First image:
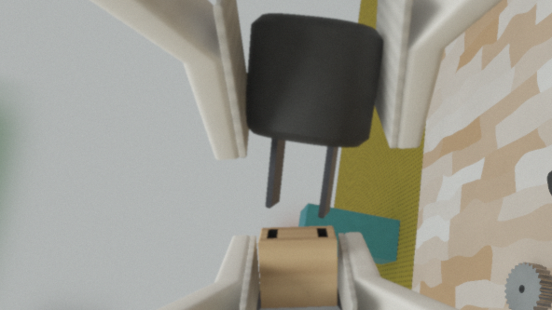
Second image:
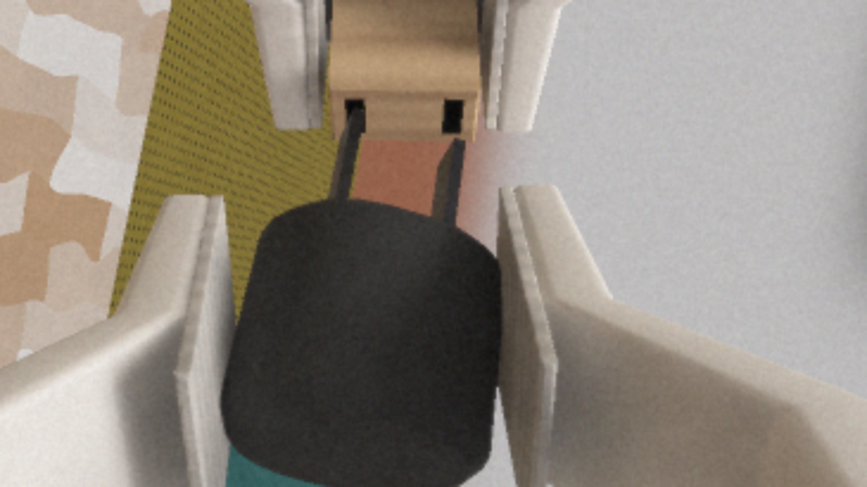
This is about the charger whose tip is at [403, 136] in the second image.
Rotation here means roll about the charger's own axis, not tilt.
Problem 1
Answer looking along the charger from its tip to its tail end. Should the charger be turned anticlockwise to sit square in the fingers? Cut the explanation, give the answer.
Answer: No
